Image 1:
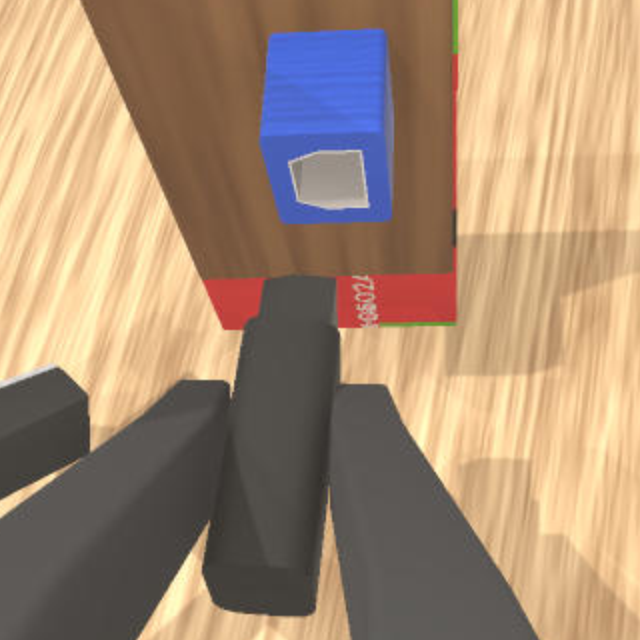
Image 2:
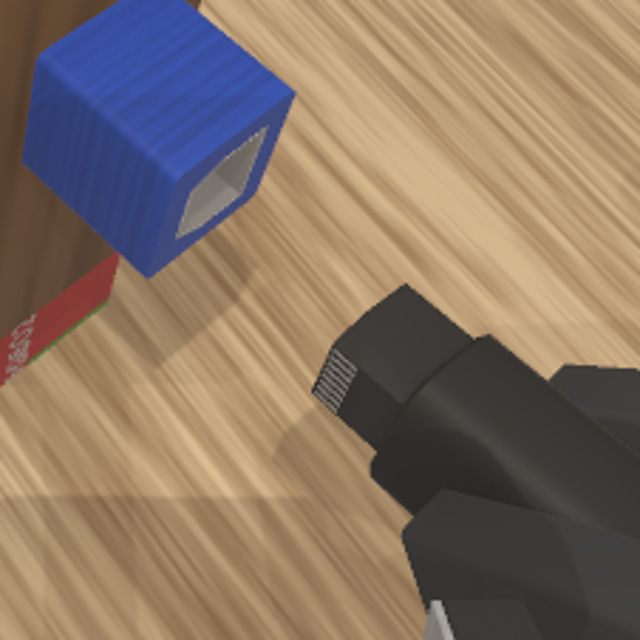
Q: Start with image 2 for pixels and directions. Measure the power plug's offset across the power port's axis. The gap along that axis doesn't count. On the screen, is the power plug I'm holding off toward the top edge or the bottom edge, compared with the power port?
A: bottom
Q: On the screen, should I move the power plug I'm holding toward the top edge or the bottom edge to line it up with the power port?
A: top
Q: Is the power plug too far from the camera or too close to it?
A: Too close to the camera, by 1.9 mm.
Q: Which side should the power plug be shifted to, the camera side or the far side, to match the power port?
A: The far side, 1.9 mm.
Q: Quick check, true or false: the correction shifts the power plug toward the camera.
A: False
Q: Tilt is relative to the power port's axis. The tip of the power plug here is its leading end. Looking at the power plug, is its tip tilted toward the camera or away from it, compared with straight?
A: away
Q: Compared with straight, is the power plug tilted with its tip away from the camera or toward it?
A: It's tilted with its tip away from the camera.
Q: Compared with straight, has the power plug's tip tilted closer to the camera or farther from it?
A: Farther from the camera.
